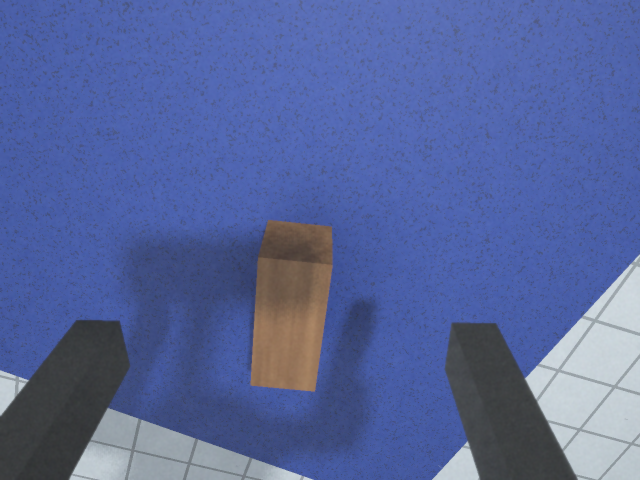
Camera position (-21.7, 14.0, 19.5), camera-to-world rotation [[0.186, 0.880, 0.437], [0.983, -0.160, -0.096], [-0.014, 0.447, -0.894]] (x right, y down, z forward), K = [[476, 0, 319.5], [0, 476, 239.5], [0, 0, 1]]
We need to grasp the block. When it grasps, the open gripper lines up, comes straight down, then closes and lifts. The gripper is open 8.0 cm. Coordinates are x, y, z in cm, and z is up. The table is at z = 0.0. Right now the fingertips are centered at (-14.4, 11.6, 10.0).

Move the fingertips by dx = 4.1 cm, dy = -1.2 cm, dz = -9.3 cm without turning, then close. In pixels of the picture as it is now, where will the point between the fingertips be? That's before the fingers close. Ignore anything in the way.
(296, 288)

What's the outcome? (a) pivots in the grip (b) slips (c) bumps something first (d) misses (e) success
e
